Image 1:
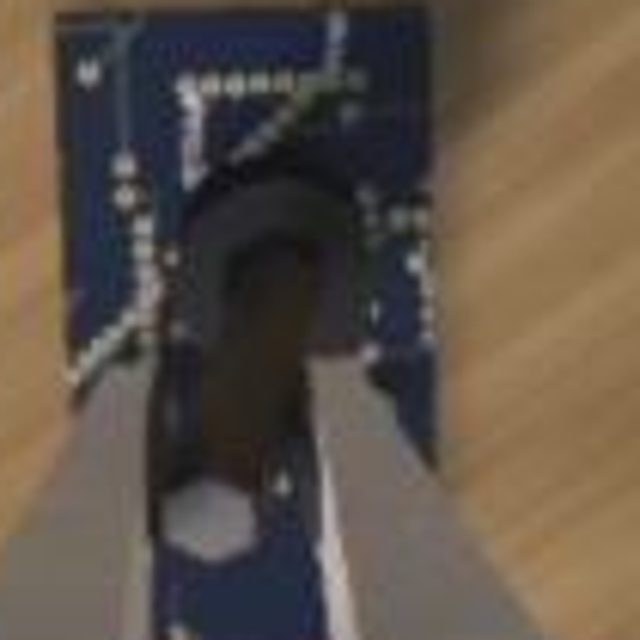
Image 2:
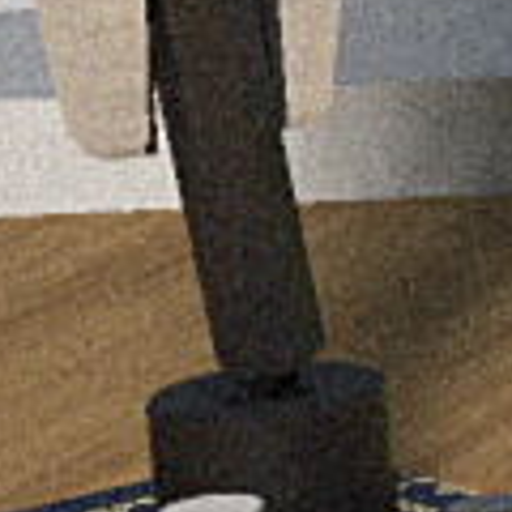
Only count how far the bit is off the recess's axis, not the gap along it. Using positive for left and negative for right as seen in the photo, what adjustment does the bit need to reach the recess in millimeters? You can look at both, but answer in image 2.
+0.8 mm

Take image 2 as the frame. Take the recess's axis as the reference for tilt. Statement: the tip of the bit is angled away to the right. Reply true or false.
true

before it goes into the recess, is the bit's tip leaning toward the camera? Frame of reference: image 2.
no

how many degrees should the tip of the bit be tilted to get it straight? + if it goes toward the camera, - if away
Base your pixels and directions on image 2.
+12°
